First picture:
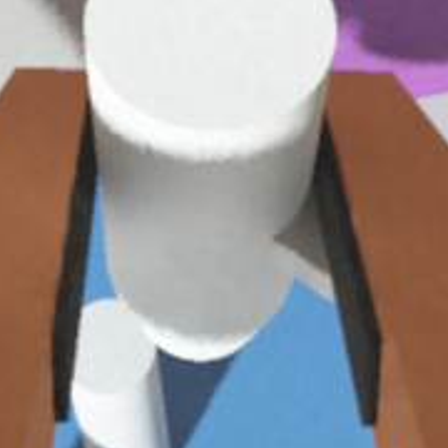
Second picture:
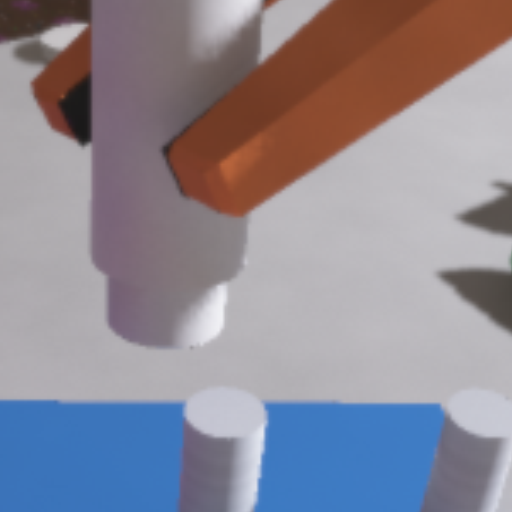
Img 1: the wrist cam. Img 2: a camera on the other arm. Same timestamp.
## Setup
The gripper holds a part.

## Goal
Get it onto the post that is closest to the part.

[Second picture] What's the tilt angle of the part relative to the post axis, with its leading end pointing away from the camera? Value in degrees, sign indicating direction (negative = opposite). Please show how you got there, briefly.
Leading end at x=164, y=320
30 mm back along its center line: x=174, y=86
If it were straight, that would be at x=170, y=92
The difference has a component of 6.9 px farther from the camera
At about 3.09 px/mm, that's 6.9 / 3.09 = 2.2 mm
Its top leans asin(2.2 / 30) = 4° that way, so its leading end points closer to the camera
Answer: -4
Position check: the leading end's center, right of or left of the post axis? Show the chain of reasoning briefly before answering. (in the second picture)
Leading end at x=164, y=320, post at x=225, y=411
Gap along the axis ≈ 8.7 mm
Pushed straight on, it lands at x=162, y=377
Its miss has a component of 65.2 px left
Scale that way ≈ 7.88 px/mm
Offset = 65.2 / 7.88 = 8.3 mm
Answer: Left
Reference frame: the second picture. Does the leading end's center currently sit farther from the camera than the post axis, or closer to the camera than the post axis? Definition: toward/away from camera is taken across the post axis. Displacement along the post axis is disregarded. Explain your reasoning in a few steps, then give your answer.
The second picture: leading end at x=164, y=320, post at x=225, y=411
The first picture: leading end at x=199, y=287, post at x=108, y=345
Let g be the gap along the axis, d the offset away from the second picture's camera, and s the offset to the right in the second picture
s ≈ -8.3 mm
In the second picture it looks 10.6 mm out along the axis: 0.79 g + 0.61 d + 0.03 s = 10.6
In the first picture it looks 3.2 mm out along the axis: 0.41 g - 0.75 d - 0.52 s = 3.2
Solving: g = 8.8 mm, d = 6.3 mm
Answer: Farther
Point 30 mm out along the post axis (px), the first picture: x=79, y=197
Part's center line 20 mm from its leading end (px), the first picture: x=203, y=194
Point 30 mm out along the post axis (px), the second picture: x=242, y=192
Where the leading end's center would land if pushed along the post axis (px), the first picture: x=202, y=325
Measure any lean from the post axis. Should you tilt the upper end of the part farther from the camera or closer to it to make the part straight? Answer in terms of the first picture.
farther
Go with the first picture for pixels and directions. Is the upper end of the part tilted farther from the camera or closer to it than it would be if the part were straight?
closer
